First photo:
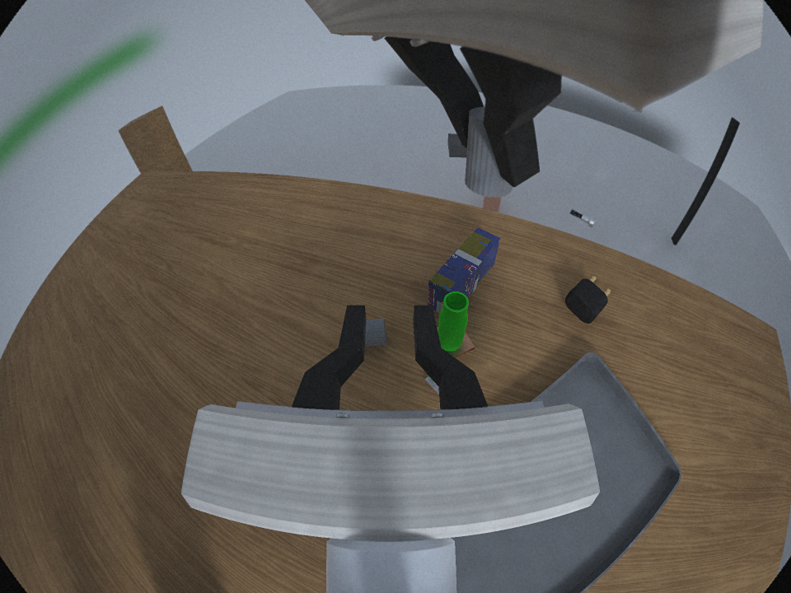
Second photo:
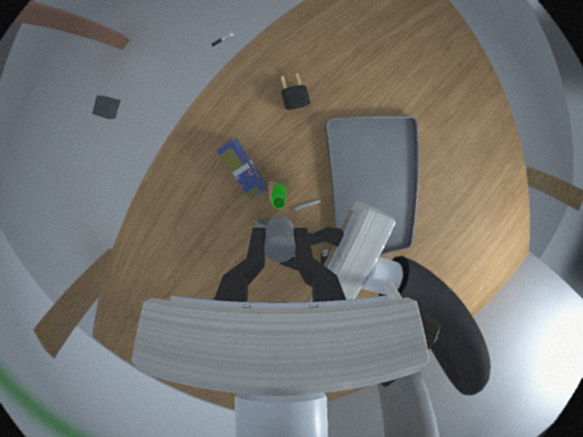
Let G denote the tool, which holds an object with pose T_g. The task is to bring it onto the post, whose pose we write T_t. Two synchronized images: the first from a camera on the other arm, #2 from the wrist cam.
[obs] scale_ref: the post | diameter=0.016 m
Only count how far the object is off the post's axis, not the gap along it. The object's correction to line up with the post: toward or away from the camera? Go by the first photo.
Toward

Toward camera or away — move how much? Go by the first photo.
3.2 mm toward the camera.

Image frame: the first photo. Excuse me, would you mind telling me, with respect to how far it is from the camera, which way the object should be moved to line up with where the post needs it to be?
Nearer the camera

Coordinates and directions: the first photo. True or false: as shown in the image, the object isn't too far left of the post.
True
